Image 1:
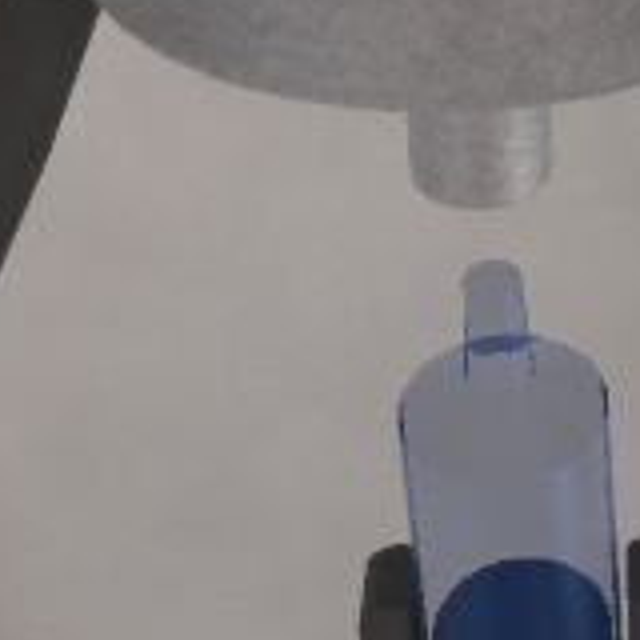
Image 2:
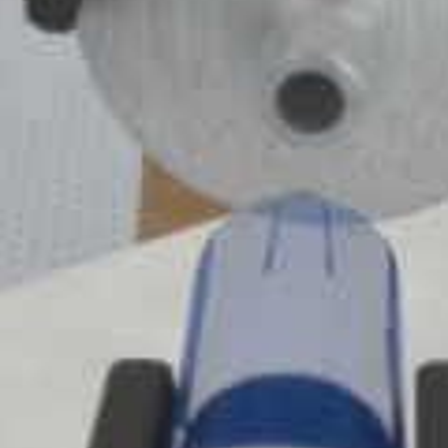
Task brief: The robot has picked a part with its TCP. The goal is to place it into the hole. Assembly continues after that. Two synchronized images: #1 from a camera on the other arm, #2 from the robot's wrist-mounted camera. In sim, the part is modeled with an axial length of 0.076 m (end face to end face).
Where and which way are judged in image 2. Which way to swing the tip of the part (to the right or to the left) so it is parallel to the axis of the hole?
Right
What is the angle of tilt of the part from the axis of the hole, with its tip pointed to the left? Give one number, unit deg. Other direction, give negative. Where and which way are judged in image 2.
+2
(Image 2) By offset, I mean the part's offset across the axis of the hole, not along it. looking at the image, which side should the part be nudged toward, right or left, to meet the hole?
left
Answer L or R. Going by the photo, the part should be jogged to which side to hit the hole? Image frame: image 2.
L
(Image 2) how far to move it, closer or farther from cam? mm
closer, 4.5 mm
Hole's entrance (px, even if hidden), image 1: (481, 169)
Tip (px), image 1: (491, 278)
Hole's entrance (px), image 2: (309, 102)
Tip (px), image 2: (302, 212)
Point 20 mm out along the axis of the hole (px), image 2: (294, 201)
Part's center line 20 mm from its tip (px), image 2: (295, 330)
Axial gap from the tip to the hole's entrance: 13.7 mm
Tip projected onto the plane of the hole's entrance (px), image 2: (312, 144)
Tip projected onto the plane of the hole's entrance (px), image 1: (486, 134)
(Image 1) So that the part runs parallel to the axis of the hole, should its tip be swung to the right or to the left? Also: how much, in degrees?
2° right
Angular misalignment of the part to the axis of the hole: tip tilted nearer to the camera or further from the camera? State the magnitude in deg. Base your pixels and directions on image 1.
0°
